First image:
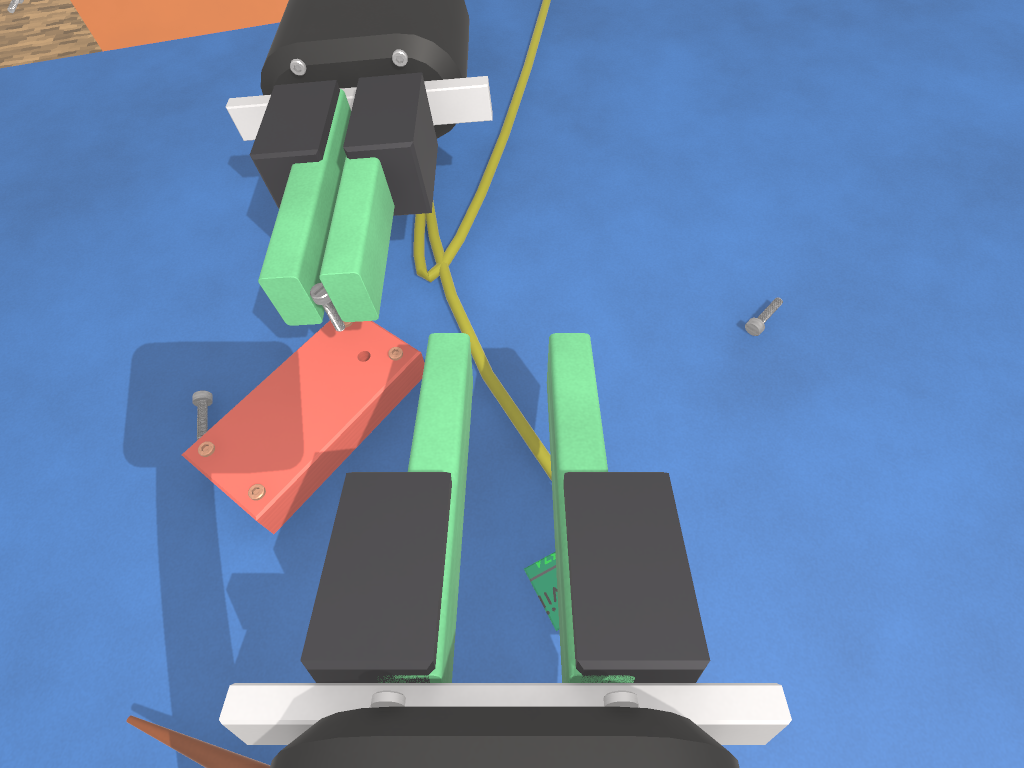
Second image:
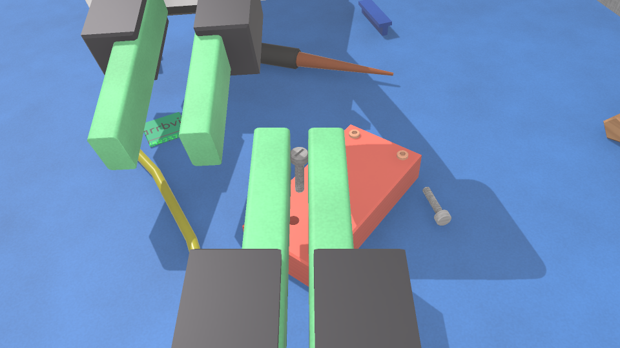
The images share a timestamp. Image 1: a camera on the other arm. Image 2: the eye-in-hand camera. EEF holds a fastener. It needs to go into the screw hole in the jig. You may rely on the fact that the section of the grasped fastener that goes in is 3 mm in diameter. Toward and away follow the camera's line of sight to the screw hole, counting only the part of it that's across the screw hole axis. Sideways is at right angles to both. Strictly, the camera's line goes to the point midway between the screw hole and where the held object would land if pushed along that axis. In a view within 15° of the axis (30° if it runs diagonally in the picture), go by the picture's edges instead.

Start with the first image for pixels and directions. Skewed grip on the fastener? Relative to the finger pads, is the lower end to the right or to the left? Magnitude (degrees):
0 degrees
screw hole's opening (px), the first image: [364, 356]
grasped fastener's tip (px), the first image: [340, 327]
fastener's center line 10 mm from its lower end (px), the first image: [328, 305]
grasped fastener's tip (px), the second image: [299, 189]
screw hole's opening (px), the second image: [293, 220]
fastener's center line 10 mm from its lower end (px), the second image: [299, 168]
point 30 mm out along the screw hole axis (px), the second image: [287, 157]
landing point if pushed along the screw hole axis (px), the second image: [301, 219]
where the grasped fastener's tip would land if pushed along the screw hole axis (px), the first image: [354, 357]
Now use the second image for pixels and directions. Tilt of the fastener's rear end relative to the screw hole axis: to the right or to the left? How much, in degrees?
2 degrees right
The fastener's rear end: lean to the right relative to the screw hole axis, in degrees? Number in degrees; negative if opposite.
2
